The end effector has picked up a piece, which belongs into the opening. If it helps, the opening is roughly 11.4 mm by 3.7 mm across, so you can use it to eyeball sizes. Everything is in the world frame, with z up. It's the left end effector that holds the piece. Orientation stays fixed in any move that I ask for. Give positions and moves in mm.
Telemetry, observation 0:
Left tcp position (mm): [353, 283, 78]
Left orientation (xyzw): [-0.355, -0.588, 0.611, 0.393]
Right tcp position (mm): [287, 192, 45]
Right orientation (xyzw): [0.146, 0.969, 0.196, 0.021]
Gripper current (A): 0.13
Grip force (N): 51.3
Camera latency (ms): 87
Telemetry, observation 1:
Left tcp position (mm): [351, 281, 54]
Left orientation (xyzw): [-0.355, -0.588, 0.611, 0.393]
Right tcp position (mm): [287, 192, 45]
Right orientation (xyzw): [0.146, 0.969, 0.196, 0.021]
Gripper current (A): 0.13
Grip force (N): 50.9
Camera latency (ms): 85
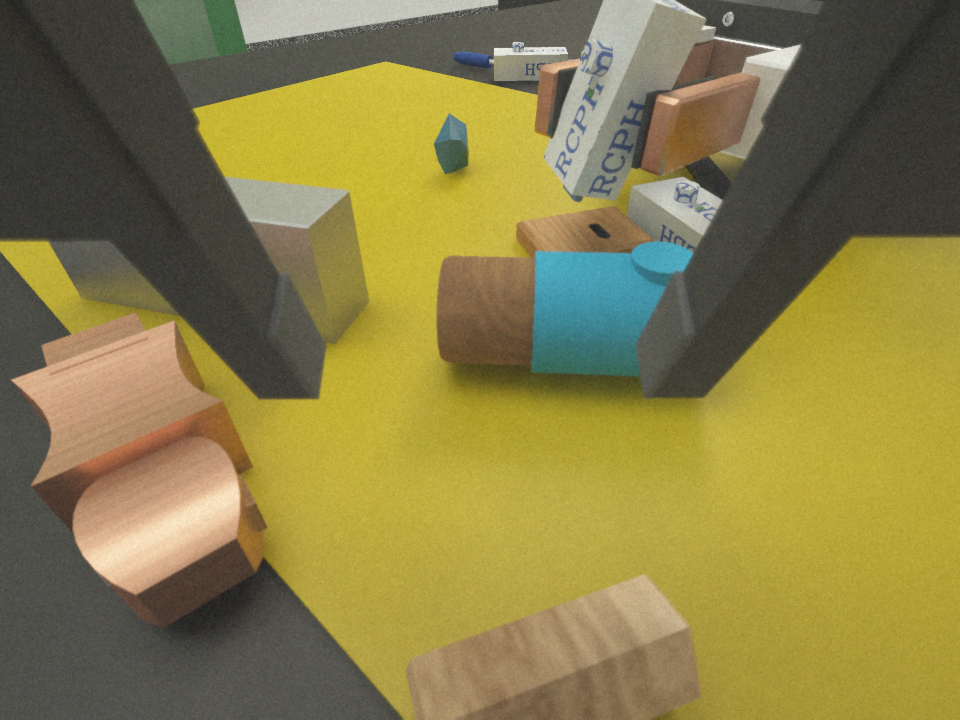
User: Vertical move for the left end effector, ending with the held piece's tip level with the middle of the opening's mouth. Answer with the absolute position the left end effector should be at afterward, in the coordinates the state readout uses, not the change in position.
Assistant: [351, 281, 34]
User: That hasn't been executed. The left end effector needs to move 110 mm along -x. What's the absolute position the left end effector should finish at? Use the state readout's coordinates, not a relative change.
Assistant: [241, 281, 54]
